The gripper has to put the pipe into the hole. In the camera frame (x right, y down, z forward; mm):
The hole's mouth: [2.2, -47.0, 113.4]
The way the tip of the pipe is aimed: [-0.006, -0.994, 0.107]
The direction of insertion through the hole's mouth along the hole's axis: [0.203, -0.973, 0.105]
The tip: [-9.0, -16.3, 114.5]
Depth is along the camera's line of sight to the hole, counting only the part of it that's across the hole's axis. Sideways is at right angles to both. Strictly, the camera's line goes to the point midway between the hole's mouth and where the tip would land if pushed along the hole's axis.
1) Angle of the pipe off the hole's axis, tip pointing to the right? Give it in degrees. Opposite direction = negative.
-12
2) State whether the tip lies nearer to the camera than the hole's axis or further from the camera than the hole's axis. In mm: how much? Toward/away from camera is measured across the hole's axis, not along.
further, 4.9 mm
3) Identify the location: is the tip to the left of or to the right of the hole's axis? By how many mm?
left, 4.3 mm
